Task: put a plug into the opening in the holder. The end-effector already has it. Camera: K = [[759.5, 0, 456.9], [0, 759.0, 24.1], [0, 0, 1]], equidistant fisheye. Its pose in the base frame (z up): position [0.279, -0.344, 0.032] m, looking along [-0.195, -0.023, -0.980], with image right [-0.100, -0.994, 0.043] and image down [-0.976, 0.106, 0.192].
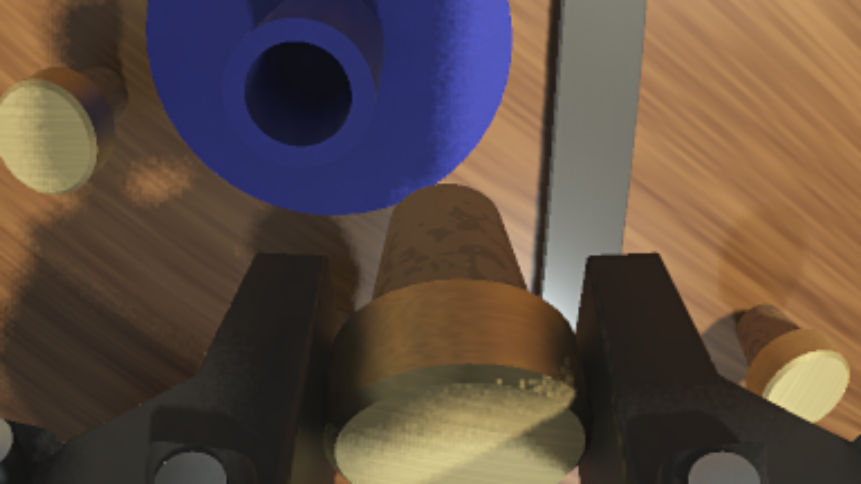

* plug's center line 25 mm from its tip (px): (458, 417)
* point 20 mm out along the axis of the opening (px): (271, 140)
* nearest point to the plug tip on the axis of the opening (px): (248, 182)

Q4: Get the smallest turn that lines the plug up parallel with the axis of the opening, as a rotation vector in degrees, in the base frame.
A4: [1, 14, 0]

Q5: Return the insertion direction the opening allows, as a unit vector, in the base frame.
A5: [0.00, 0.00, -1.00]
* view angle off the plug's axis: 40°

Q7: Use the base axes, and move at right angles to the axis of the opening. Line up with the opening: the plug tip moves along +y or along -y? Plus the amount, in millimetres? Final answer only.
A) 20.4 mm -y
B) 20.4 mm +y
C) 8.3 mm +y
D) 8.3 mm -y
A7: B

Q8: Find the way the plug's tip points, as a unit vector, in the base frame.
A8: [0.24, -0.01, -0.97]
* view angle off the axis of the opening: 19°
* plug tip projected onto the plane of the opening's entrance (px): (439, 128)

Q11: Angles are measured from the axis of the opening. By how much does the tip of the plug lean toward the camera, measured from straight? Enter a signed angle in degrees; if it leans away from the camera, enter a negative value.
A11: 13°

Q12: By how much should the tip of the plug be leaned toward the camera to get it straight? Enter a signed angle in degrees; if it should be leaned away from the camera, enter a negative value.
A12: -13°
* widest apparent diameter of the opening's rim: 110 px
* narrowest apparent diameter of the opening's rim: 103 px
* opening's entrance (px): (297, 94)
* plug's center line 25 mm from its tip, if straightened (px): (454, 367)
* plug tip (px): (445, 228)

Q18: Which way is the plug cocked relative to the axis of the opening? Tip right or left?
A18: left

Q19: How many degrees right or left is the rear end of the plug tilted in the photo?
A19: 4° right.

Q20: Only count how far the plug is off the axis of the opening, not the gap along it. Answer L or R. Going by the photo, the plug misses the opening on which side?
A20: R

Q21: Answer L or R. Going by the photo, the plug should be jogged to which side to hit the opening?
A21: L
